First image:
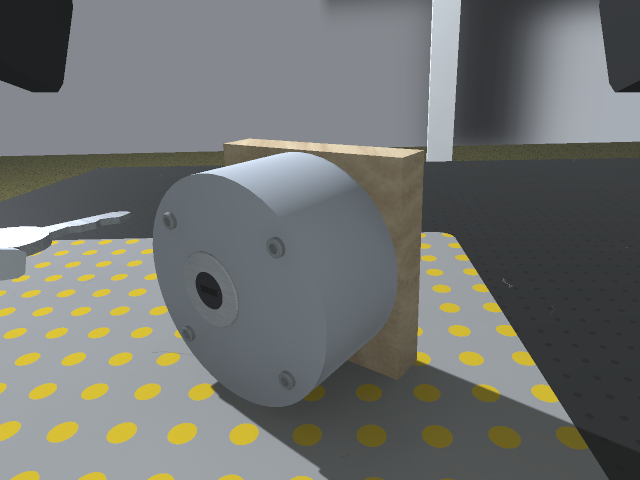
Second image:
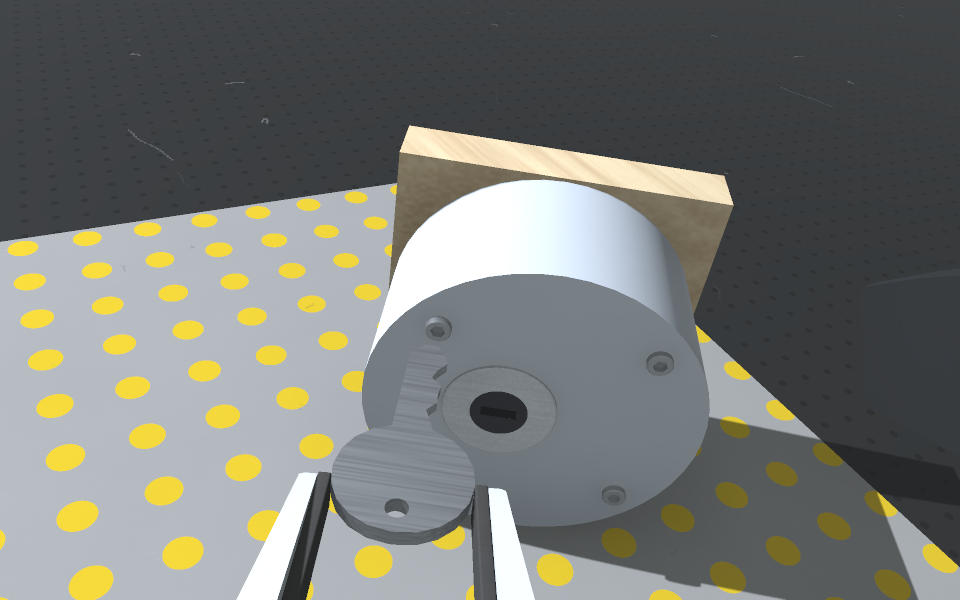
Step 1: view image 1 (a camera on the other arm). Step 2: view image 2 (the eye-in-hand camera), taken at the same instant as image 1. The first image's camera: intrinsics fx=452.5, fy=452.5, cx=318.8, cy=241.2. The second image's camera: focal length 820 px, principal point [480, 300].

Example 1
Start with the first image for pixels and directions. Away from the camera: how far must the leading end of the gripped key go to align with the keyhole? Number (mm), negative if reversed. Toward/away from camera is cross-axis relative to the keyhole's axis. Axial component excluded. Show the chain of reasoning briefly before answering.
The first image: tip at [128, 214], keyhole at [208, 290]
The second image: tip at [432, 349], keyhole at [498, 412]
Let g be the gap along the axis, d the offset away from the first image's camera, and s the offset downward in the first image
s ≈ -33.4 mm
In the first image it looks 12.1 mm out along the axis: 0.85 g + 0.53 d + 0.06 s = 12.1
In the second image it looks -15.1 mm across the axis (right is positive): -0.95 d + 0.33 s = -15.1
Solving: g = 13.9 mm, d = 4.3 mm
So: -4.3

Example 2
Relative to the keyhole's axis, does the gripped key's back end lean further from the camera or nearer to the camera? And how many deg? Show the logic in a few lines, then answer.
If it were straight, the gripped key would be seen about 63° from end-on
It's seen about 62° from end-on
Its back end leans 63 - 62 = 1° nearer to the camera, so its tip points further from the camera
So: 1° nearer

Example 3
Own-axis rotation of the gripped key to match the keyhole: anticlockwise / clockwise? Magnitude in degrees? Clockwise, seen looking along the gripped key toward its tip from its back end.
0°

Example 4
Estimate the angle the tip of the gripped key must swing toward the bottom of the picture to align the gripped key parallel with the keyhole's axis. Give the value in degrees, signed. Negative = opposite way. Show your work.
Tip at [128, 214]
30 mm back along its center line: [28, 237]
If it were straight, that would be at [30, 242]
The difference has a component of 5.1 px toward the top of the picture
At about 3.67 px/mm, that's 5.1 / 3.67 = 1.4 mm
Its back end leans asin(1.4 / 30) = 3° that way, so its tip points toward the bottom of the picture
So: -3

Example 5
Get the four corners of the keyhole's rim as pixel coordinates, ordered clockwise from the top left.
[200, 284], [216, 290], [217, 297], [201, 291]

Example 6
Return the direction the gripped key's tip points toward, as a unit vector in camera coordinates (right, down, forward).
[0.61, -0.26, 0.75]

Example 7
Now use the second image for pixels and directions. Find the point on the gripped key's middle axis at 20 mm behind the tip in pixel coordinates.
[418, 413]

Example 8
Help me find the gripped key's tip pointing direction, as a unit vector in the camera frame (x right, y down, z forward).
[0.08, -0.55, 0.83]

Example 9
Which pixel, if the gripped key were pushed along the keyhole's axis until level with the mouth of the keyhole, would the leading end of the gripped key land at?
[440, 308]

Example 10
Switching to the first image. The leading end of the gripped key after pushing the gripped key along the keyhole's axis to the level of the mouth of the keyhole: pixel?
[165, 204]
